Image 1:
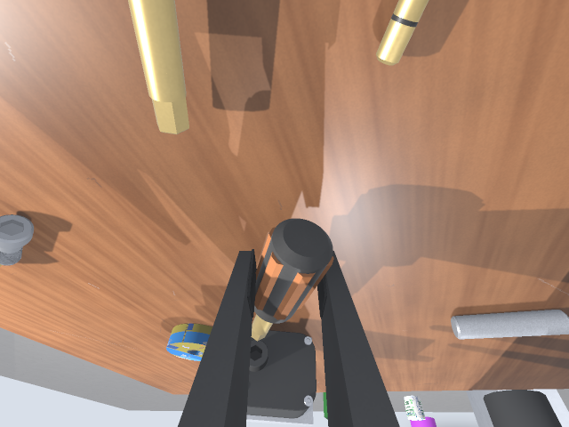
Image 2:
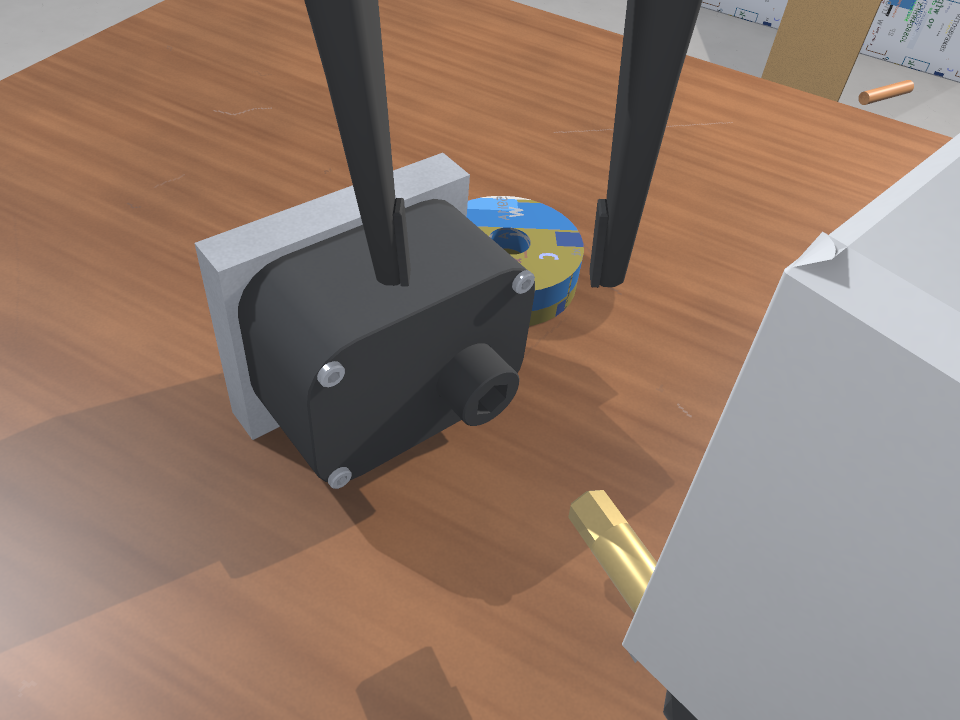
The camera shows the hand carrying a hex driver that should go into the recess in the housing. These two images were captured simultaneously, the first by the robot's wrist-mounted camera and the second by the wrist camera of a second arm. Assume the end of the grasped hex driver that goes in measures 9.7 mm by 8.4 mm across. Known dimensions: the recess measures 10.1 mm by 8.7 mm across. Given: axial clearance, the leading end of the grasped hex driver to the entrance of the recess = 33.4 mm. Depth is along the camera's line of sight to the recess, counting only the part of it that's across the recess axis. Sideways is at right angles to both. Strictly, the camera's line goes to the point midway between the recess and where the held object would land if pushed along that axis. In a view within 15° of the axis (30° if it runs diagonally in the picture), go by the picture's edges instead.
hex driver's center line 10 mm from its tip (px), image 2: [610, 538]
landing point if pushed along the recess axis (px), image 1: [257, 351]
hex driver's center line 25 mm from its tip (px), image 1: [266, 315]
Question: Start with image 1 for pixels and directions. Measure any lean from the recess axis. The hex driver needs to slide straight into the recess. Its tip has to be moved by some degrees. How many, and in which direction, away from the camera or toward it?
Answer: 2 degrees, toward the camera.
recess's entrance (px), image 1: [255, 352]
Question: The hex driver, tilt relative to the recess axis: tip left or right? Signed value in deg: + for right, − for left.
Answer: -10
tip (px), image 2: [584, 501]
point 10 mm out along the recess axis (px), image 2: [519, 427]
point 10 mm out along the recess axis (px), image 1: [255, 347]
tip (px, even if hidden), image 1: [257, 332]
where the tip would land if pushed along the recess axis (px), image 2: [488, 403]
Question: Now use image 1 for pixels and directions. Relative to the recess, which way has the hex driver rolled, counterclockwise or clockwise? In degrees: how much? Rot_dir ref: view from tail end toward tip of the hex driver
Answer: 3° counterclockwise
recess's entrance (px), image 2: [492, 399]
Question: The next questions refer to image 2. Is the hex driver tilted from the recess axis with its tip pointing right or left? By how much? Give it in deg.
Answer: 8° right
